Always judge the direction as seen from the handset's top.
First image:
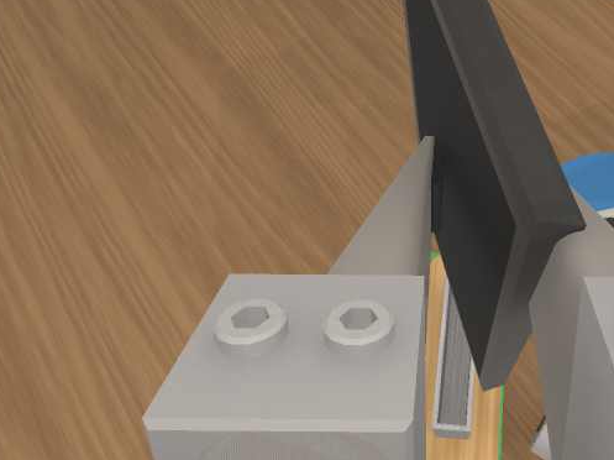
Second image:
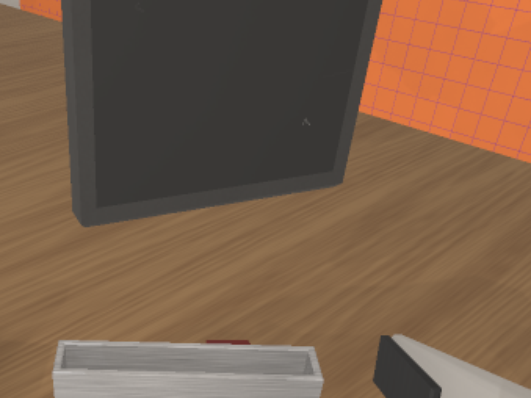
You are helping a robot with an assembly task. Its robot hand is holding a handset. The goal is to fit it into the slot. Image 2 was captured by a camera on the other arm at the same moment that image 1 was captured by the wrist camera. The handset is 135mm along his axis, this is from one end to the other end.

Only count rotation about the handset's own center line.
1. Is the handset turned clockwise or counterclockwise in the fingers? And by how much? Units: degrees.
17° counterclockwise

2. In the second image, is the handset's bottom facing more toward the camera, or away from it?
away

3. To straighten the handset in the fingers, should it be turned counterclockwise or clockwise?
clockwise
